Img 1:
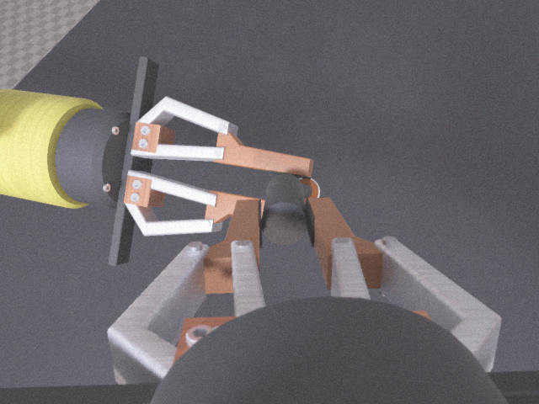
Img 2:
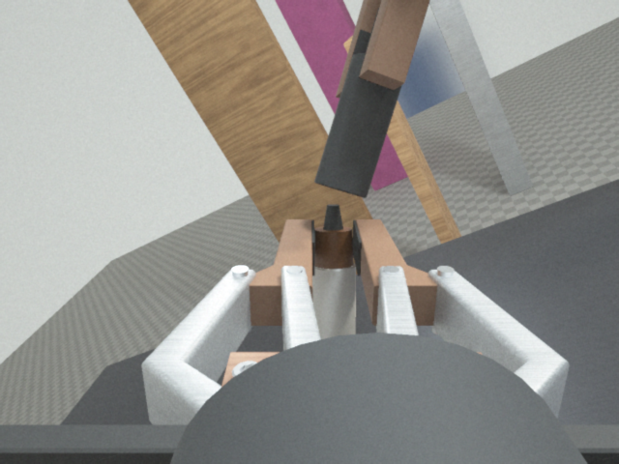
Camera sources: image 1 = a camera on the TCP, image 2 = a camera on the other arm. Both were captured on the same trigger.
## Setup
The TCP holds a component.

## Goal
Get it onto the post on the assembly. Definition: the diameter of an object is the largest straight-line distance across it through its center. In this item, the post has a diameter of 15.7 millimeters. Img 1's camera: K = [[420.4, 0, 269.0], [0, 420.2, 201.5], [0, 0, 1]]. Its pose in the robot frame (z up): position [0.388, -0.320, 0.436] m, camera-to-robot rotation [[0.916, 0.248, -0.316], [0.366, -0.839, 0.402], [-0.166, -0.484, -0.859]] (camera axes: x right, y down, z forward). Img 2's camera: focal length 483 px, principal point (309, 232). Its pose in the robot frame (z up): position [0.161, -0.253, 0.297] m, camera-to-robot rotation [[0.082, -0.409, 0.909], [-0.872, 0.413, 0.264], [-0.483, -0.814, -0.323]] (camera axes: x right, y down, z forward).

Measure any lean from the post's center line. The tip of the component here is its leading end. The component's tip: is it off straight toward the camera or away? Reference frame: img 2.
Toward, by 7°.
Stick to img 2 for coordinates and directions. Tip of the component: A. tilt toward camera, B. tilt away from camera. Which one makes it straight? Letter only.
B
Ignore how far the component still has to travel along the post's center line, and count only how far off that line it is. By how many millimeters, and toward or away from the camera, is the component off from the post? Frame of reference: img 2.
10.0 mm toward the camera.
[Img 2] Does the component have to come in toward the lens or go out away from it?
out
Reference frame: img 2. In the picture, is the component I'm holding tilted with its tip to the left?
Yes
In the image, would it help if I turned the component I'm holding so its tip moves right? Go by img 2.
Yes
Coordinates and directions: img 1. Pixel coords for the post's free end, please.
(305, 191)
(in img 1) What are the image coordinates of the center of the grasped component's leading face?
(285, 191)
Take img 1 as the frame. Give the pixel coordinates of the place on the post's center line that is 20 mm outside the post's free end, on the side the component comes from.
(304, 190)
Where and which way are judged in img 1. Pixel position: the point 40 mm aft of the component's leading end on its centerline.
(284, 219)
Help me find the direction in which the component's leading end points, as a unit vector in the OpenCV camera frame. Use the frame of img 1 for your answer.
[0.05, -0.33, 0.94]
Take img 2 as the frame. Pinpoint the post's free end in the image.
(333, 205)
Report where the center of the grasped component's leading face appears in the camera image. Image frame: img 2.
(340, 190)
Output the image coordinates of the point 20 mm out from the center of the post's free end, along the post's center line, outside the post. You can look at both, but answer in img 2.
(332, 151)
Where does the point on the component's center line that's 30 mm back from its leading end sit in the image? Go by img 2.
(365, 108)
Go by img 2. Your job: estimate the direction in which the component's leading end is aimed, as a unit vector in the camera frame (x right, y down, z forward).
[-0.29, 0.95, 0.08]
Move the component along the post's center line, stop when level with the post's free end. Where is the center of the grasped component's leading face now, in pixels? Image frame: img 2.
(340, 208)
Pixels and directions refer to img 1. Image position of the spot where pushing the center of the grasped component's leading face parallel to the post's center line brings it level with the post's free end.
(285, 191)
